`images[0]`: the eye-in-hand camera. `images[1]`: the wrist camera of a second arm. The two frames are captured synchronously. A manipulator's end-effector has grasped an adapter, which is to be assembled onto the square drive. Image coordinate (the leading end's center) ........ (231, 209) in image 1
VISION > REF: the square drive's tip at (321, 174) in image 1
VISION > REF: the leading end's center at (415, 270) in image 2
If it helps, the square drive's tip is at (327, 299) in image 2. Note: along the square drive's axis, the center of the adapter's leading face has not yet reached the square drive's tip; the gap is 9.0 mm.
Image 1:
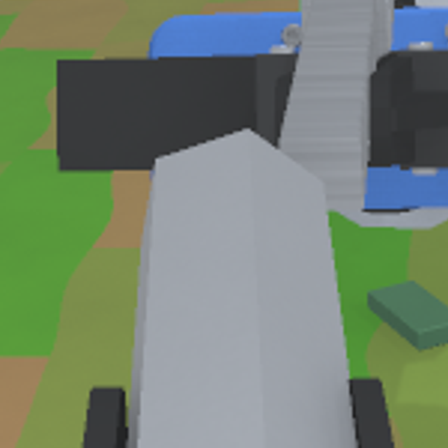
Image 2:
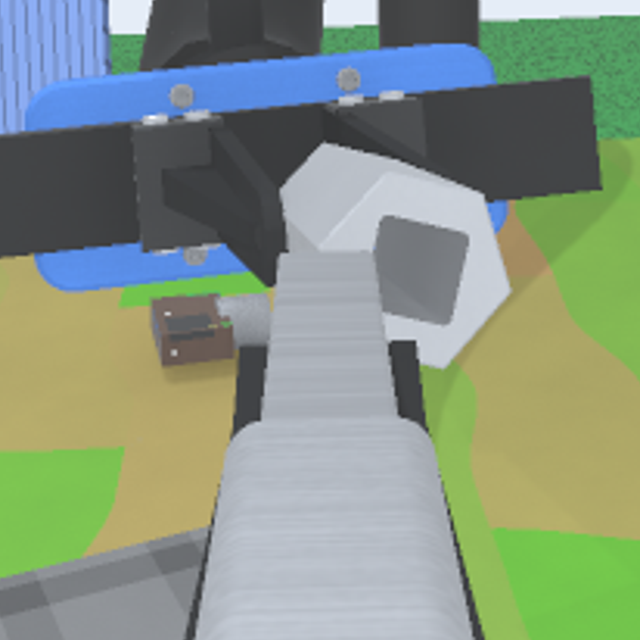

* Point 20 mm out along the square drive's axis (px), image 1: (307, 262)
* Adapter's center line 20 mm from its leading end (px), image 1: (234, 323)
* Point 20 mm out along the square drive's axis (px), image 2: (326, 250)
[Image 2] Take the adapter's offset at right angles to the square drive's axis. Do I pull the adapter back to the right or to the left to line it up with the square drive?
left
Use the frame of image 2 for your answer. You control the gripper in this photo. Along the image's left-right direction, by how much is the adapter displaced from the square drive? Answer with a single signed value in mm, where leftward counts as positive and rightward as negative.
-9.4 mm
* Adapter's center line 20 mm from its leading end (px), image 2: (382, 245)
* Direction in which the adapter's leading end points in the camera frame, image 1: [-0.03, -0.42, 0.91]
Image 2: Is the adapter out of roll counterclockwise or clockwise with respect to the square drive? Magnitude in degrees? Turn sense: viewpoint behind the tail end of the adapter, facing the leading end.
15.2° counterclockwise
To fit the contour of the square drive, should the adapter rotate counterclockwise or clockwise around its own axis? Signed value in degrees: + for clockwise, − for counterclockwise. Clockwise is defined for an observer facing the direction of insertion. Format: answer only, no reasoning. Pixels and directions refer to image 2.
15.2
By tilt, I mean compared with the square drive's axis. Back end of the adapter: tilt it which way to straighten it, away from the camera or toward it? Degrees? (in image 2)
Toward the camera, 5.0°
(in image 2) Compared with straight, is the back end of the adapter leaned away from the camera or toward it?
Away from the camera
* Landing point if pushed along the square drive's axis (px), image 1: (241, 173)
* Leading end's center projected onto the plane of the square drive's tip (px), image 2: (421, 293)
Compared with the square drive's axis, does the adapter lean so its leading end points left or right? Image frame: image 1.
Left
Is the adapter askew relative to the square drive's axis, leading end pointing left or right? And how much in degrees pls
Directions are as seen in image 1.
9.1° left
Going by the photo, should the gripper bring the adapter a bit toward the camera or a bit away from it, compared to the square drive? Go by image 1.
A bit toward the camera, 2.1 mm.
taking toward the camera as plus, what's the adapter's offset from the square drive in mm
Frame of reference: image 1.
-2.1 mm
